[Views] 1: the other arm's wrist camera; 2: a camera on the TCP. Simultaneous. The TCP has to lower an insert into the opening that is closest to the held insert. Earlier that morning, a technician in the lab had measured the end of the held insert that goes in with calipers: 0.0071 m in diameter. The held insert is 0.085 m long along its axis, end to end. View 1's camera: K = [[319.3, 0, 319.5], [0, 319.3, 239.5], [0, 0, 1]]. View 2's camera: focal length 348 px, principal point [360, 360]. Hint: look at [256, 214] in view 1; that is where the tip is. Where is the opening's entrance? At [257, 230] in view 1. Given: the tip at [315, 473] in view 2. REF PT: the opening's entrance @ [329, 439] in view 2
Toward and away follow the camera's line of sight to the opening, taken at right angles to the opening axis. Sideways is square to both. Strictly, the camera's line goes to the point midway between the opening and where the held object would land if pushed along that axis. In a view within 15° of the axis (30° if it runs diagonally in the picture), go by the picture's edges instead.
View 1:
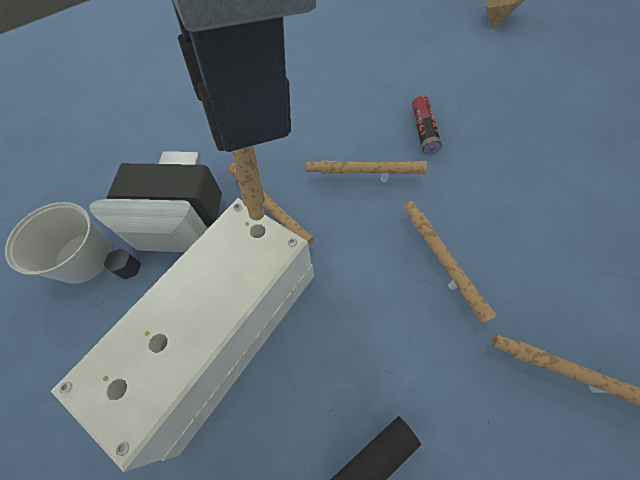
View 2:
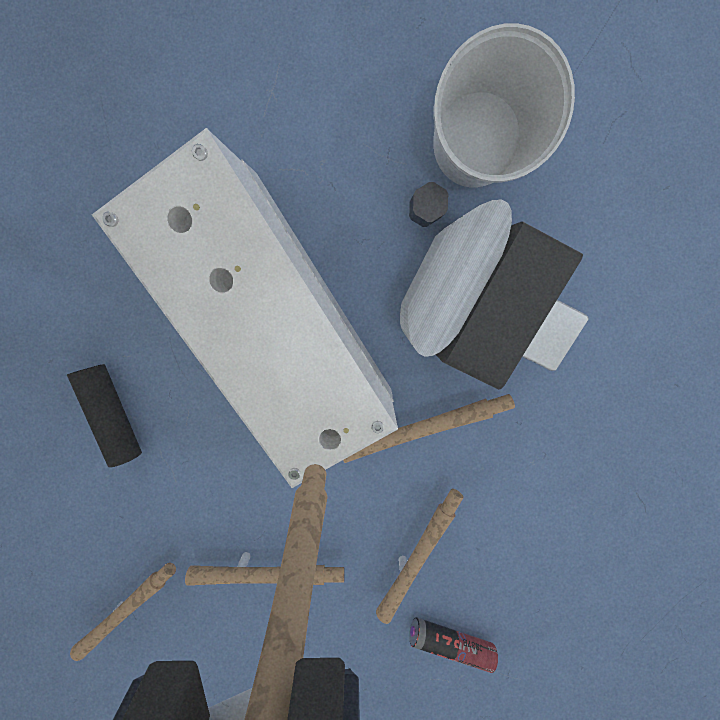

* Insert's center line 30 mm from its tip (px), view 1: [246, 168]
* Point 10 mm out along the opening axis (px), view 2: [326, 452]
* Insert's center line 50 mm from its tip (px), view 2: [284, 644]
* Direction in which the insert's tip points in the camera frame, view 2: [-0.01, -0.32, 0.95]
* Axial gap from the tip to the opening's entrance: 1.84 cm
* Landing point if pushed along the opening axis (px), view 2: [322, 446]
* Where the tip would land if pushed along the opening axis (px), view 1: [264, 233]

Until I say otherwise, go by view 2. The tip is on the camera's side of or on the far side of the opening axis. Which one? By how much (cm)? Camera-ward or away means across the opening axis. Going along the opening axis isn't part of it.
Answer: Far side, 0.33 cm

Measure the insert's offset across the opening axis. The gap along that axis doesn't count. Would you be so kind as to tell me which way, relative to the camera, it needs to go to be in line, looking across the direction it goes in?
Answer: Toward the camera

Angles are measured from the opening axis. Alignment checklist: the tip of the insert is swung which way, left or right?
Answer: left

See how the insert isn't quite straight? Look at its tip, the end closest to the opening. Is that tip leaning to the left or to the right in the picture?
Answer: Left

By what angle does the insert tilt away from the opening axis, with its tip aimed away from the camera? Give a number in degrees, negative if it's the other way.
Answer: -5

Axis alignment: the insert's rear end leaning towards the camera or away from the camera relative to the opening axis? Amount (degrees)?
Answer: Away, 5°

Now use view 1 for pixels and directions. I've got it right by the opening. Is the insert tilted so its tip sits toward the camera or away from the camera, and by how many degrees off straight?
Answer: Tip toward the camera, 2°
